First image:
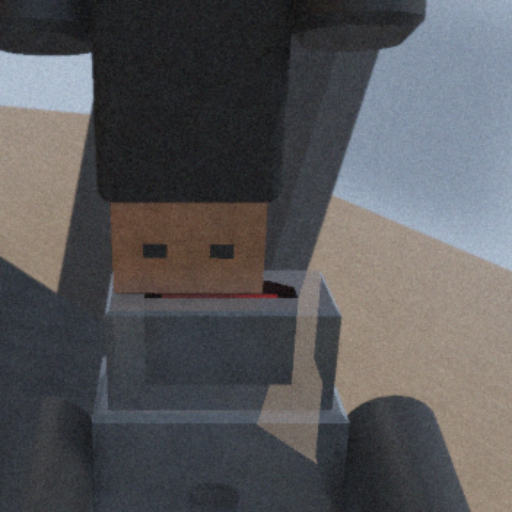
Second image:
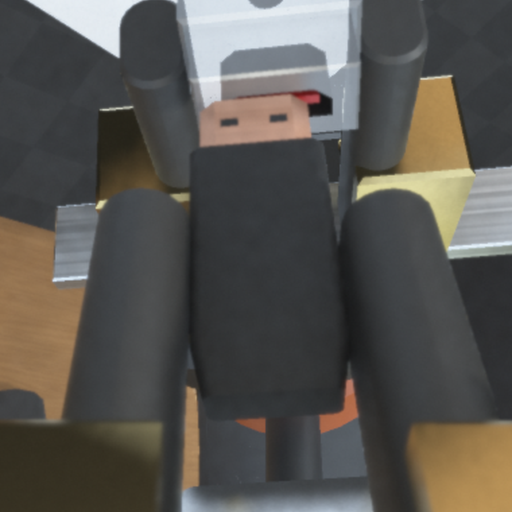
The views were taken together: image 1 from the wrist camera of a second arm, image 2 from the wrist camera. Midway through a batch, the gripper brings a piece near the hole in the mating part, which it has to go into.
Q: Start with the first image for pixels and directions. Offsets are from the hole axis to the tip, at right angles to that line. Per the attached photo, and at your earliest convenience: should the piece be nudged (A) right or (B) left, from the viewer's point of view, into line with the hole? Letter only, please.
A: A
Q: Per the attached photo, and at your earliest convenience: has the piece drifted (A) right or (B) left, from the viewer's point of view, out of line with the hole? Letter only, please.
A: B
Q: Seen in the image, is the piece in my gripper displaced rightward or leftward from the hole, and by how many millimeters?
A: Leftward, 3 mm
